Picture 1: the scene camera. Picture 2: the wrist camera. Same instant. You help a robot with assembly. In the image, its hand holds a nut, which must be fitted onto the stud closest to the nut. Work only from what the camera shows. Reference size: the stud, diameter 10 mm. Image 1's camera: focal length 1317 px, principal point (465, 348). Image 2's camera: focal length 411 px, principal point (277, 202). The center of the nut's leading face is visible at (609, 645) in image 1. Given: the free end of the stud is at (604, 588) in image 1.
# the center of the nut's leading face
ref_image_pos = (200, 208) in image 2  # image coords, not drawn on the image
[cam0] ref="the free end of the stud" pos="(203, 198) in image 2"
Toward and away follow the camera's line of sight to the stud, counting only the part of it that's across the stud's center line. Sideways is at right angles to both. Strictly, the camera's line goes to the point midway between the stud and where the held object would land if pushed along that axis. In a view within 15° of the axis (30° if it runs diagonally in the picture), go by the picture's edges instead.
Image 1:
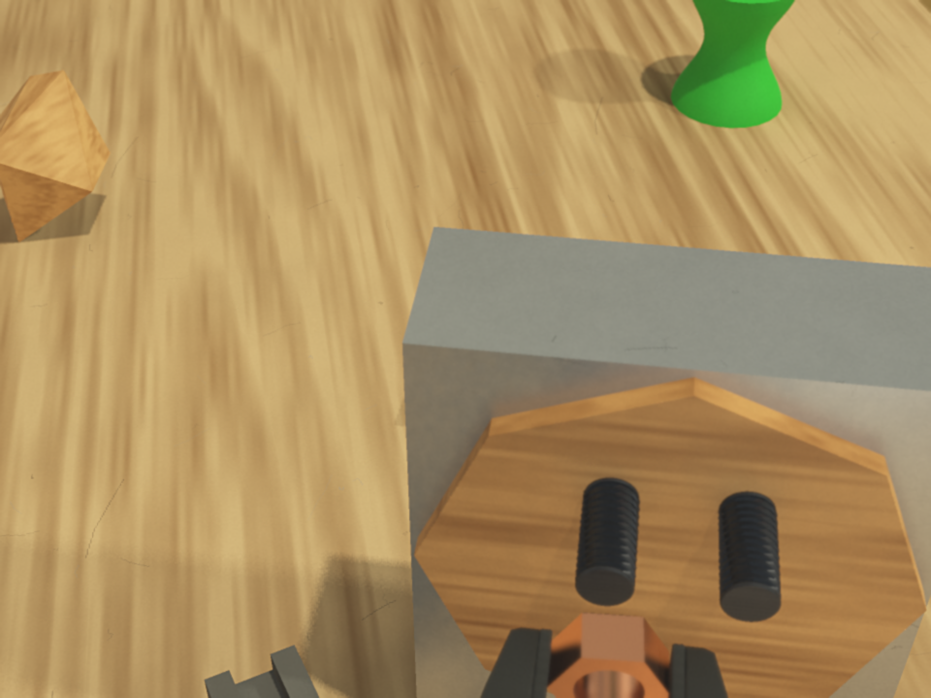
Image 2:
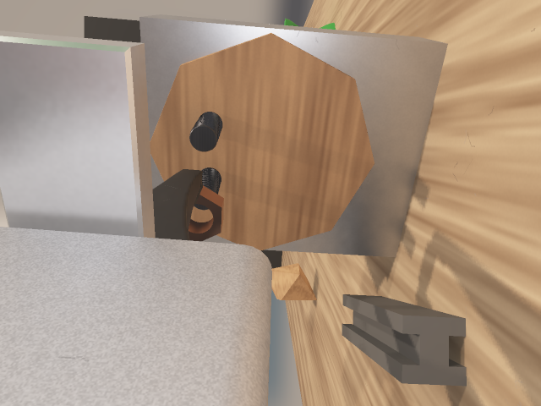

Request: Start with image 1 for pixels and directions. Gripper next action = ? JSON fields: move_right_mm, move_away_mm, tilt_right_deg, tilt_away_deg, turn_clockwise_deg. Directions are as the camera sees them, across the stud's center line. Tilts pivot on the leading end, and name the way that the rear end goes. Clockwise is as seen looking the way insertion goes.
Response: {"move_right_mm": -1.3, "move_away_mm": -0.7, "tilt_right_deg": -3, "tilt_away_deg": 0, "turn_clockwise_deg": 0}
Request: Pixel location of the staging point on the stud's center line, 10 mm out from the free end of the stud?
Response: (600, 638)
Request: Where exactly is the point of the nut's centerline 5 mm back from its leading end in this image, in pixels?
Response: (608, 672)
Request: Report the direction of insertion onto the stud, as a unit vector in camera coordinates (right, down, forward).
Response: [0.14, -0.65, 0.75]
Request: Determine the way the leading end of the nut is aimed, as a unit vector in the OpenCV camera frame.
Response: [0.08, -0.65, 0.75]
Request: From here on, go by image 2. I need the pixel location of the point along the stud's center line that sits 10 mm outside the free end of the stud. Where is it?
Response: (199, 211)
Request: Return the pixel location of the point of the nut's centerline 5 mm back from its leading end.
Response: (198, 214)
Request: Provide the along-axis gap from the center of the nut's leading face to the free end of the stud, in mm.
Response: 10.6
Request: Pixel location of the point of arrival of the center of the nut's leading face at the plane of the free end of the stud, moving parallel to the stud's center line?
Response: (204, 195)
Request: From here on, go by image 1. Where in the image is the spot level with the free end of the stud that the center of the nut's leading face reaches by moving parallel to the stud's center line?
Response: (612, 592)
